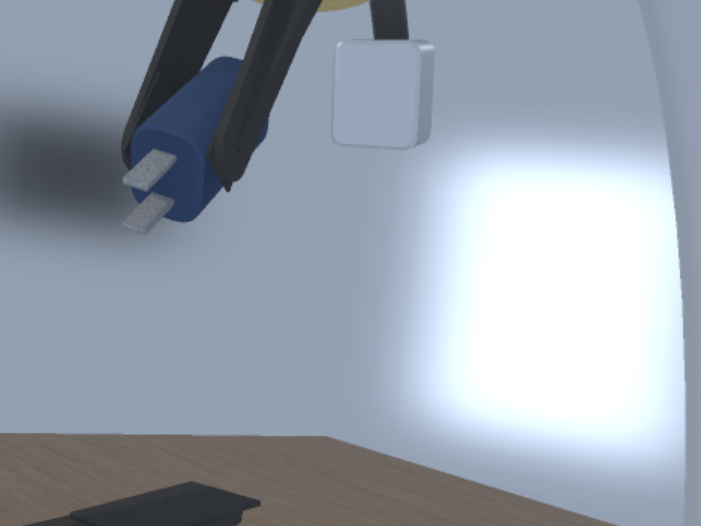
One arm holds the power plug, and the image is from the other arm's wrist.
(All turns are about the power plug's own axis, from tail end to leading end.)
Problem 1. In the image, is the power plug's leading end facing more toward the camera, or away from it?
toward
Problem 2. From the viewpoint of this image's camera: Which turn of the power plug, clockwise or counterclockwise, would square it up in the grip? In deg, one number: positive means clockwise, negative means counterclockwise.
-15
